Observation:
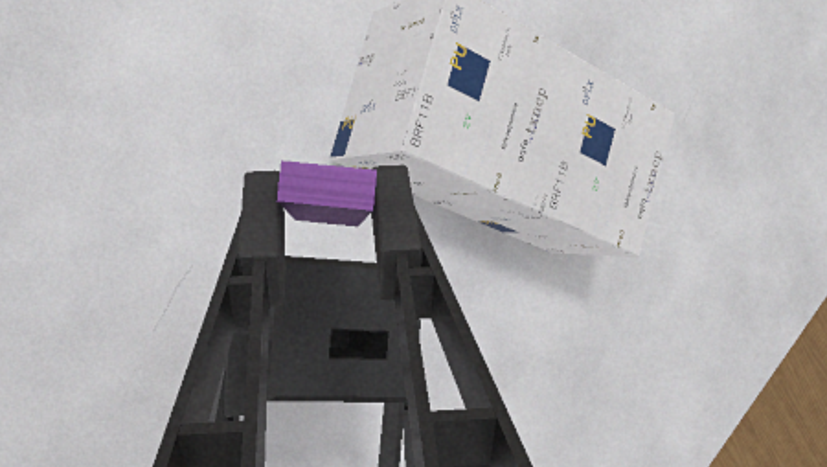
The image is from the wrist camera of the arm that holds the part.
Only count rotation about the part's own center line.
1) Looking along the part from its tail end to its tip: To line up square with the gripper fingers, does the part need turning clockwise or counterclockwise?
Counterclockwise

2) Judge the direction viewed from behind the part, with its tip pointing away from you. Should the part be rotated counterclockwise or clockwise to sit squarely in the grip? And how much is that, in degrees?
Counterclockwise, 8°

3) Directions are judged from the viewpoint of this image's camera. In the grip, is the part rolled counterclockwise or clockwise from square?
Clockwise
